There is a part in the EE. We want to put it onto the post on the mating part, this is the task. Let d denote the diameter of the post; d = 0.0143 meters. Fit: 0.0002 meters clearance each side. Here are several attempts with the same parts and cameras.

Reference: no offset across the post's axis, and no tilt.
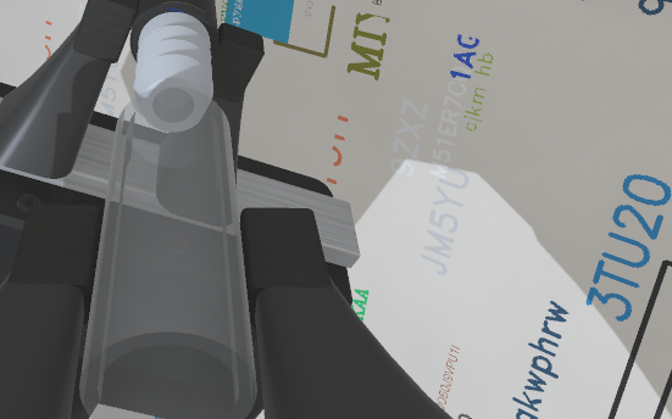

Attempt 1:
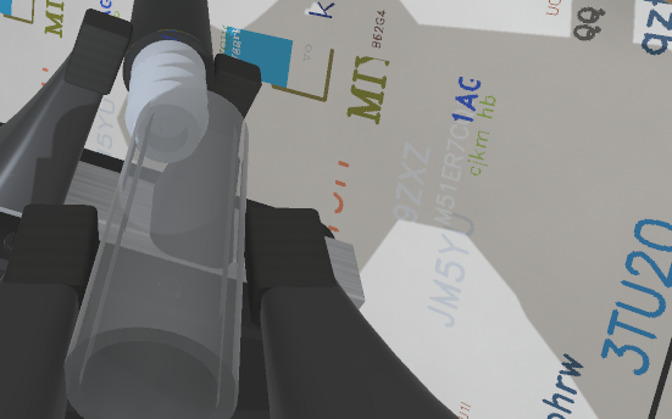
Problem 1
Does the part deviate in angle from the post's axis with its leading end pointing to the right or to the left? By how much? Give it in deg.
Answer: 6.1 deg right
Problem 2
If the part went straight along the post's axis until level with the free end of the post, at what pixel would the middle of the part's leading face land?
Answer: [191, 131]
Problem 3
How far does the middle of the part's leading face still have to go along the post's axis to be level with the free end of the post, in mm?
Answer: 2 mm

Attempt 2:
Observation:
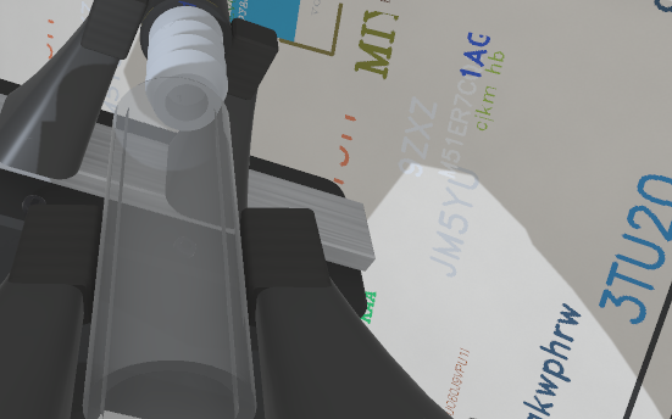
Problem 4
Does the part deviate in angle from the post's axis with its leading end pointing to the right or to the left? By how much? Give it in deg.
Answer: 0.5 deg left
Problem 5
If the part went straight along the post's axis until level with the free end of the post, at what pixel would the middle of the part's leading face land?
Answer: [171, 106]
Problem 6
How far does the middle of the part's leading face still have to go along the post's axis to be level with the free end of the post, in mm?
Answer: 5 mm

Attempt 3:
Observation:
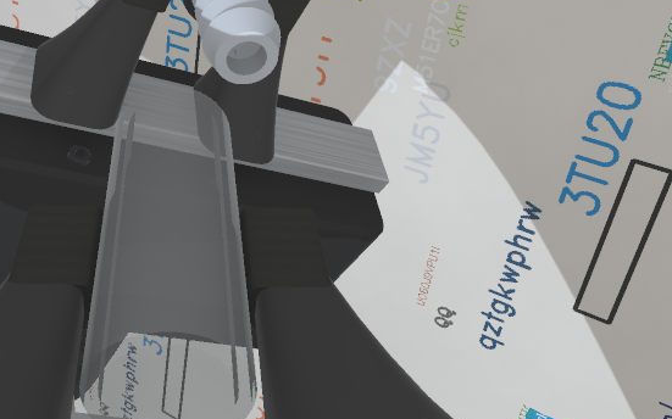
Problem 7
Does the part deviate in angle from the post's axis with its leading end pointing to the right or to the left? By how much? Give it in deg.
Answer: 4.2 deg right
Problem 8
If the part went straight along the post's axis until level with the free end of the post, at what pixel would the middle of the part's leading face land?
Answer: [166, 85]
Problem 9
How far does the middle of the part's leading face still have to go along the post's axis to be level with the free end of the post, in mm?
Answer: 13 mm

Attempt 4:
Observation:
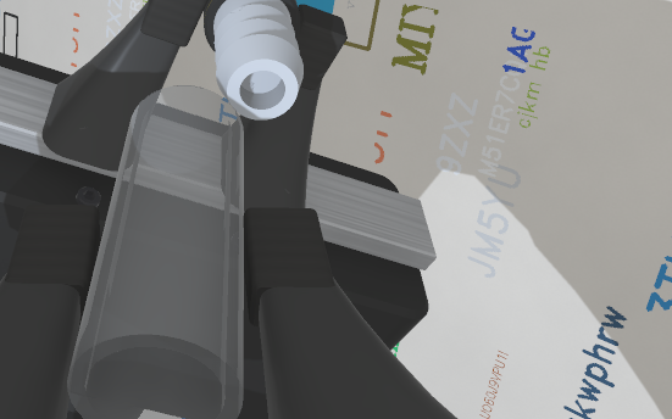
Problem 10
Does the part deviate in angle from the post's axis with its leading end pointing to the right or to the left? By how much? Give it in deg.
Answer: 3.4 deg right
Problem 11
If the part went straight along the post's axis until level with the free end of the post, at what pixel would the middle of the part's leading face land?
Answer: [186, 130]
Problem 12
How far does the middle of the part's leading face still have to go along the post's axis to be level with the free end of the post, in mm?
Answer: 1 mm
